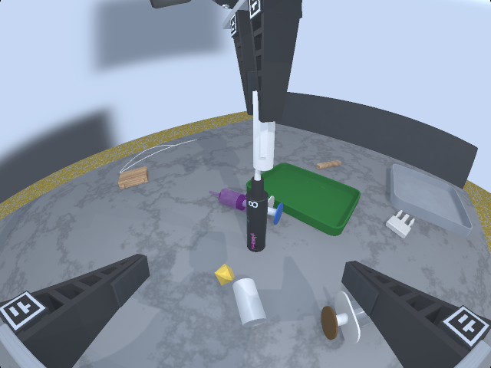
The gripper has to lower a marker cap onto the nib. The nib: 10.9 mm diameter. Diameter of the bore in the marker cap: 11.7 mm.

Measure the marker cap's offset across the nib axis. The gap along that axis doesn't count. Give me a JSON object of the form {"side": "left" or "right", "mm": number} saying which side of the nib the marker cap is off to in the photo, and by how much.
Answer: {"side": "right", "mm": 4}
